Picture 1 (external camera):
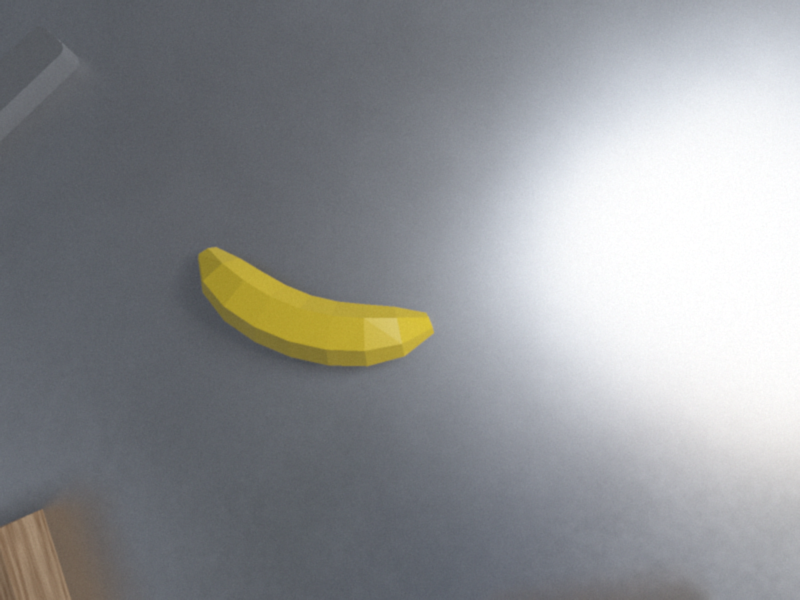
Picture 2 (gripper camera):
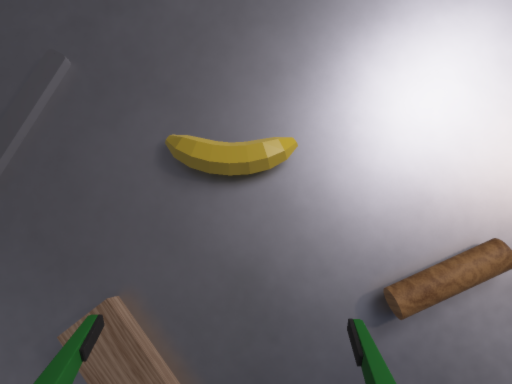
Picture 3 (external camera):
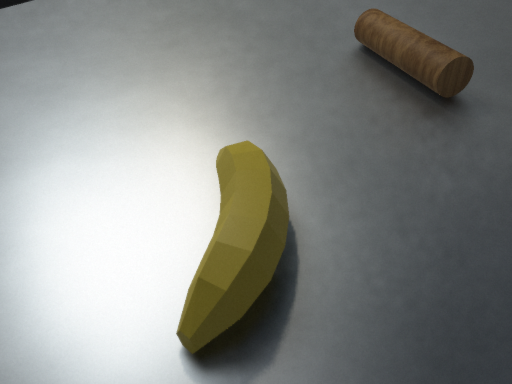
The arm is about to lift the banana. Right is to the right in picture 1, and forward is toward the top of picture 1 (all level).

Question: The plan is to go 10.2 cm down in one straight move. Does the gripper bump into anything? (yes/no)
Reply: no
